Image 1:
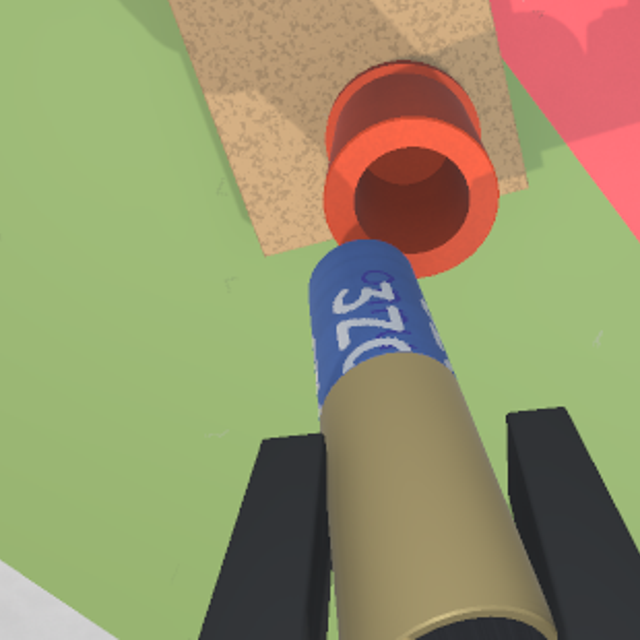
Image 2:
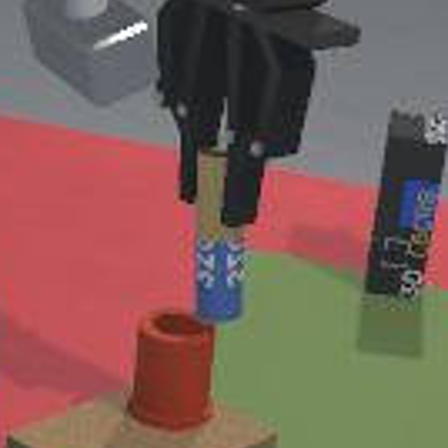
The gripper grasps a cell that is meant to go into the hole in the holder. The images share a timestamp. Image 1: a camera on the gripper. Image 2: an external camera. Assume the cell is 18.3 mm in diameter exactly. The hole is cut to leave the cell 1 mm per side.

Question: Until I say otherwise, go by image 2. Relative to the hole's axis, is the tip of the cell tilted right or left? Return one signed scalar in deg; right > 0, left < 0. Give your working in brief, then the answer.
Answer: Tip at [218, 315]
50 mm back along its center line: [220, 190]
If it were straight, that would be at [231, 195]
The difference has a component of 11.3 px left
At about 2.64 px/mm, that's 11.3 / 2.64 = 4.3 mm
Its tail end leans asin(4.3 / 50) = 5° that way, so its tip points right
Final answer: 5
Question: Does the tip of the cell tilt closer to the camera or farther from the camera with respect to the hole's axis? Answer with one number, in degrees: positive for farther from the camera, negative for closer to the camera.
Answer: -6
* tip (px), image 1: [362, 286]
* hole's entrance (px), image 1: [412, 201]
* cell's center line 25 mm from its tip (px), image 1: [384, 379]
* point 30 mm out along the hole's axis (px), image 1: [424, 292]
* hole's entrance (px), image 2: [177, 324]
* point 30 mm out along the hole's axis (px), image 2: [184, 254]
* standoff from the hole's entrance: 5.9 mm
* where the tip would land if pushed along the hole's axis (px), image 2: [217, 328]
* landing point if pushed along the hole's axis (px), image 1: [362, 269]
